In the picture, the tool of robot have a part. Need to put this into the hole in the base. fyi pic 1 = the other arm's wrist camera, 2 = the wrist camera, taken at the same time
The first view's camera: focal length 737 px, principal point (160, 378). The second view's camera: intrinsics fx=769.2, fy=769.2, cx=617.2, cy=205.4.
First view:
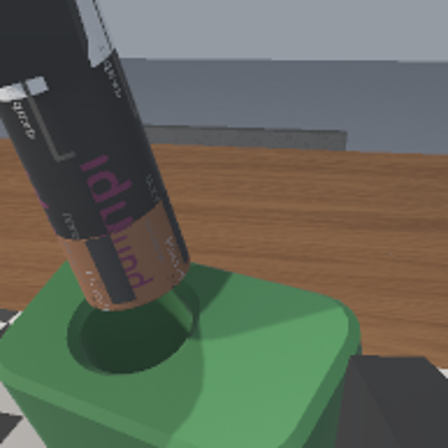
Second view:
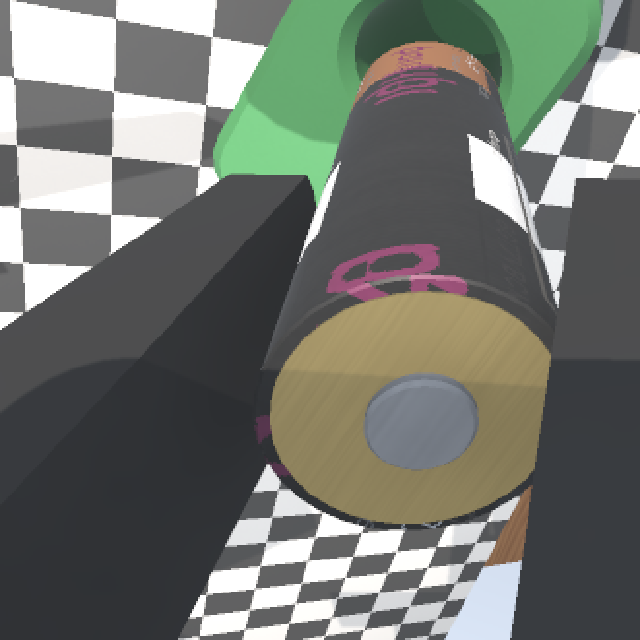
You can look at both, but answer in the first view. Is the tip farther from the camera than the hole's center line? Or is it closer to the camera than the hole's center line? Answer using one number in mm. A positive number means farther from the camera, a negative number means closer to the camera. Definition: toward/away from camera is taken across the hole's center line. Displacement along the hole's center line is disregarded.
+1

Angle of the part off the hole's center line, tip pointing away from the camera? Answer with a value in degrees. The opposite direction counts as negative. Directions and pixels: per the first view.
-13

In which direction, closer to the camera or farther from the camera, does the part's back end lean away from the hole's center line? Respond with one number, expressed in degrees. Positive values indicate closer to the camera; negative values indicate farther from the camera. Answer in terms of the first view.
-13

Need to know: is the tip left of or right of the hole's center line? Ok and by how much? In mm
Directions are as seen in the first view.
Right, 4 mm

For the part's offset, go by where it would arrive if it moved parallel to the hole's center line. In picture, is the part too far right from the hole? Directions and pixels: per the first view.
Yes

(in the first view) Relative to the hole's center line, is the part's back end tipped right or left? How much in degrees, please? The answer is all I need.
Left, 1 degree

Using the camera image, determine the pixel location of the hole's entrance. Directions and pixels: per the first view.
(132, 320)

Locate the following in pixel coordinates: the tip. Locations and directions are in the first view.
(138, 277)

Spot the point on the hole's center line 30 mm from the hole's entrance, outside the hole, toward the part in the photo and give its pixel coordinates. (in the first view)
(80, 200)

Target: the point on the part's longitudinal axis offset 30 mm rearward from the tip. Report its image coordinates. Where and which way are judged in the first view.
(75, 127)

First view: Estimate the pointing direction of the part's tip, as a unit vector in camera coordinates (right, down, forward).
[0.32, 0.74, 0.59]

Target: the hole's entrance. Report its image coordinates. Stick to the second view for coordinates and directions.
(425, 69)

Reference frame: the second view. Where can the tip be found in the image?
(430, 111)

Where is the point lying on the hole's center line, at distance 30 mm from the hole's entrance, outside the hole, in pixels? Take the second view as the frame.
(369, 145)

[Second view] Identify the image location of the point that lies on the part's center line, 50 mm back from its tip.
(426, 272)

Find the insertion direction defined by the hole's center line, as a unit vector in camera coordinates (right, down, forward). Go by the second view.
[0.01, -0.46, 0.89]

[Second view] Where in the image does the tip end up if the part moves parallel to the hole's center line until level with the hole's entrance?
(442, 92)

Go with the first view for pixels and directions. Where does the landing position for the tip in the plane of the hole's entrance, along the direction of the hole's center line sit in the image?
(150, 308)

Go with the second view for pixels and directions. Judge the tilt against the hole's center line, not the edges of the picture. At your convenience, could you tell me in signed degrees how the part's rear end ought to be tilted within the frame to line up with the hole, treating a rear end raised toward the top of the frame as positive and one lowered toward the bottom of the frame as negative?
-3°

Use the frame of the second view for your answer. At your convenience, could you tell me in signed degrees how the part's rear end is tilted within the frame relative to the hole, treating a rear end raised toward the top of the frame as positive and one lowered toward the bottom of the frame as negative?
+3°
